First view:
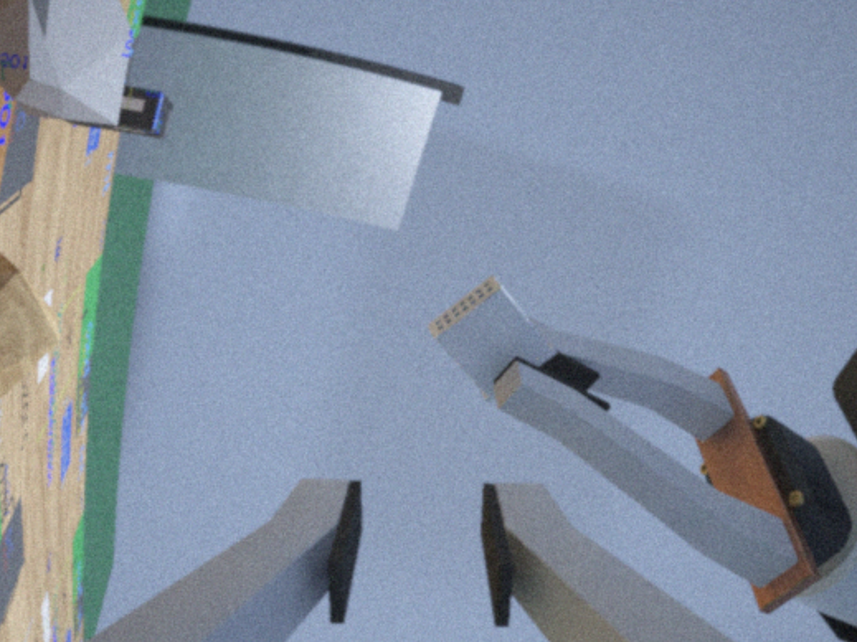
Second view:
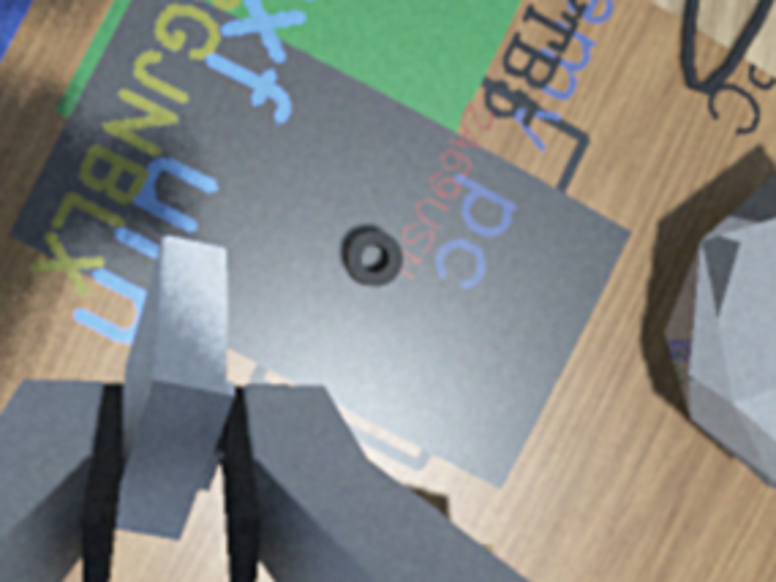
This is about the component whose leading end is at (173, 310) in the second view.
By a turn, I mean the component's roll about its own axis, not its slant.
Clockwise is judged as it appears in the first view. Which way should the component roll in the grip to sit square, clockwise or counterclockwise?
Clockwise
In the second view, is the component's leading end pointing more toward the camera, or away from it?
Away
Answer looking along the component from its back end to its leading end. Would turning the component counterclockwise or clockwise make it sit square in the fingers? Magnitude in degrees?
13° counterclockwise
